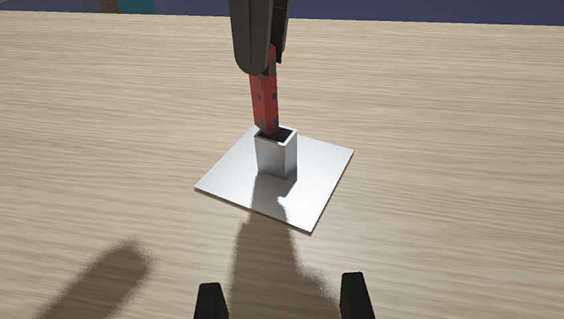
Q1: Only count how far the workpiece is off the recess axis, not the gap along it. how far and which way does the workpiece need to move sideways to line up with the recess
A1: 6.9 mm right
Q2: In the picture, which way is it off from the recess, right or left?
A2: left
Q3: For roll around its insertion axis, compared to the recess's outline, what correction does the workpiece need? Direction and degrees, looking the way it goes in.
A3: Counterclockwise 26°
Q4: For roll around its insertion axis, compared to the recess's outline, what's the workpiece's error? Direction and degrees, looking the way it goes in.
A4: Clockwise 26°
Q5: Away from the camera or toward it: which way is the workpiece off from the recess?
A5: away
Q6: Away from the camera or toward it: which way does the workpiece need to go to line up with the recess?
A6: toward
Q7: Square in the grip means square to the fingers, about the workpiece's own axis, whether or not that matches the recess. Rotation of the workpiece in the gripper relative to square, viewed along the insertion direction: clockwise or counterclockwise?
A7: Clockwise
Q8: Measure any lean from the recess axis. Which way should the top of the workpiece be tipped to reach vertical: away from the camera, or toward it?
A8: away
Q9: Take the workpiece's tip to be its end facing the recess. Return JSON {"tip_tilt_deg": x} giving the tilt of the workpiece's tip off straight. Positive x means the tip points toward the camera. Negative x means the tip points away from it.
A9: {"tip_tilt_deg": -5}
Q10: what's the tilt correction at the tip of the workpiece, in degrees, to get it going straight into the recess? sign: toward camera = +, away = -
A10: +5°
